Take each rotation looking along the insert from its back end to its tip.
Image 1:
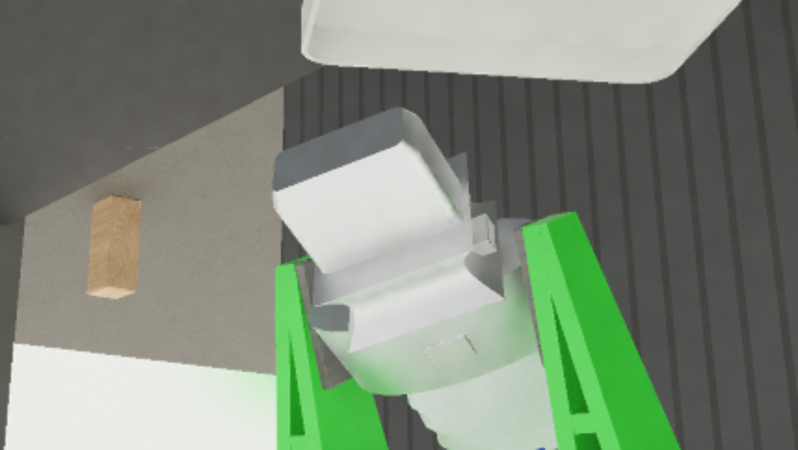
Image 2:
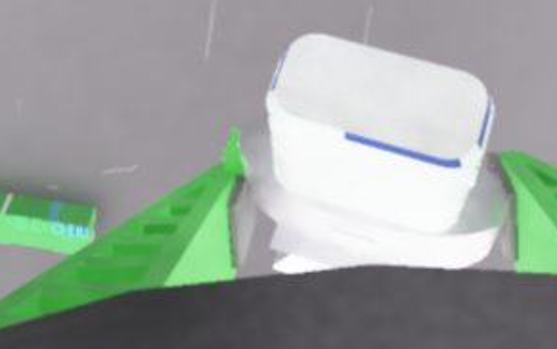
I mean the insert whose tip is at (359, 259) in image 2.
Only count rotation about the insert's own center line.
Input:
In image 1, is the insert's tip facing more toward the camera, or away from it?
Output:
toward
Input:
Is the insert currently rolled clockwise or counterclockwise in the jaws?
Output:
clockwise
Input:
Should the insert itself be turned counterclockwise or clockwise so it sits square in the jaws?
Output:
counterclockwise
